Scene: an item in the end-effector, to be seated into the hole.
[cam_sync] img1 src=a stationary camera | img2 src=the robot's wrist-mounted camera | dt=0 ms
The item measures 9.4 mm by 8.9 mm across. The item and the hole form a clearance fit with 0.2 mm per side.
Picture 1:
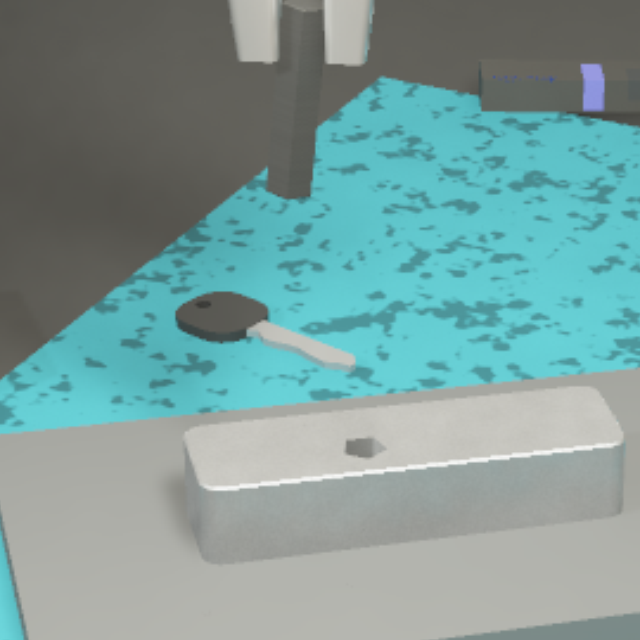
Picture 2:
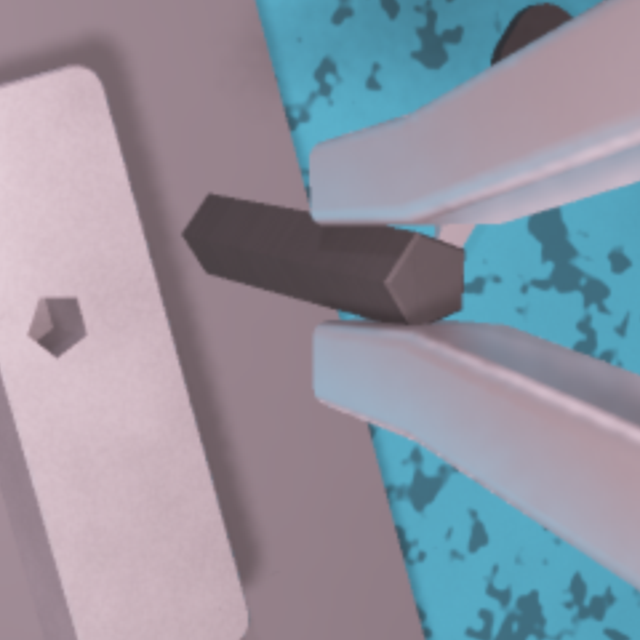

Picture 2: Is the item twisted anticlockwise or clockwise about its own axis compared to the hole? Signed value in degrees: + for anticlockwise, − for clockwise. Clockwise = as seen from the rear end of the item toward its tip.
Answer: -16
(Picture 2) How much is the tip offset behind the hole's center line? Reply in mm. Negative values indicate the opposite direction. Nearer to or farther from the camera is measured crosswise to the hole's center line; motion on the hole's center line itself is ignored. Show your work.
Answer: Picture 2: tip at [217, 232], hole at [57, 324]
Picture 1: tip at [288, 191], hole at [363, 447]
Let g be the gap along the axis, d the offset away from picture 2's camera, and s the offset downward in picture 2
s ≈ -14.6 mm
In picture 2 it looks 16.2 mm out along the axis: 0.36 g + 0.93 d + 0.08 s = 16.2
In picture 1 it looks 54.2 mm out along the axis: 0.87 g + 0.49 d - 0.1 s = 54.2
Solving: g = 64.1 mm, d = -6.1 mm
Final answer: -6.1
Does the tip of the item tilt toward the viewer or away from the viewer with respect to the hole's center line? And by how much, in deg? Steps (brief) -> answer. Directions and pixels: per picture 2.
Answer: Tip at [217, 232]
30 mm back along its center line: [357, 264]
If it were straight, that would be at [349, 238]
The difference has a component of 11.5 px away from the viewer
At about 8.68 px/mm, that's 11.5 / 8.68 = 1.3 mm
Its rear end leans asin(1.3 / 30) = 2° that way, so its tip points toward the viewer
Final answer: 2° toward
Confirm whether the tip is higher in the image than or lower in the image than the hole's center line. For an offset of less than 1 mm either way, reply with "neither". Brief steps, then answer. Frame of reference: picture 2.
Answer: Tip at [217, 232], hole at [57, 324]
Gap along the axis ≈ 64.1 mm
Pushed straight in, it lands at [32, 225]
Its miss has a component of 95.4 px toward the top of the picture
Scale that way ≈ 6.53 px/mm
Offset = 95.4 / 6.53 = 14.6 mm
Final answer: higher
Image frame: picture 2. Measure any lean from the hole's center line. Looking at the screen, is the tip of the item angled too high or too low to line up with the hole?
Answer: Too high
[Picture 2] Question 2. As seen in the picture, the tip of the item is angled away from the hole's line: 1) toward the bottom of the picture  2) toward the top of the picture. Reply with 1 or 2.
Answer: 2
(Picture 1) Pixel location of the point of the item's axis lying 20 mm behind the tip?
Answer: [296, 103]
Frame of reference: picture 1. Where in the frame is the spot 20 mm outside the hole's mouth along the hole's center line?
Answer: [363, 369]
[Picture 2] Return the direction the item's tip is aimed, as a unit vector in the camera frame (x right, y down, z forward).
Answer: [-0.41, -0.08, 0.91]
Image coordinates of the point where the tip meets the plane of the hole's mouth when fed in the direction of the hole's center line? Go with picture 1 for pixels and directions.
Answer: [293, 454]
